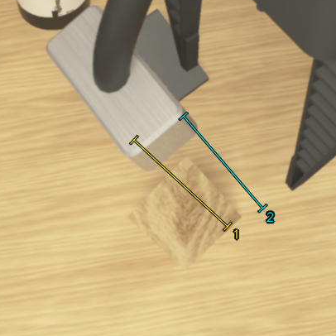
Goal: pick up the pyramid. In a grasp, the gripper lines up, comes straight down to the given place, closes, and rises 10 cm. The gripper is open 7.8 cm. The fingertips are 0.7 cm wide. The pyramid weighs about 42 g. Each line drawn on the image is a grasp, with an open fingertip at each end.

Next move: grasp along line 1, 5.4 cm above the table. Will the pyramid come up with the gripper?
Yes.
